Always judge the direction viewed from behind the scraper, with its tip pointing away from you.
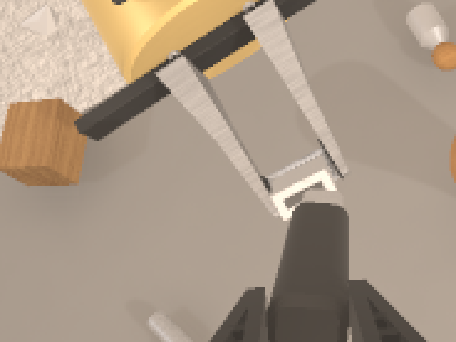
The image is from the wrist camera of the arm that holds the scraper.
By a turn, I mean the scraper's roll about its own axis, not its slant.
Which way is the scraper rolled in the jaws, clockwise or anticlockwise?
Clockwise
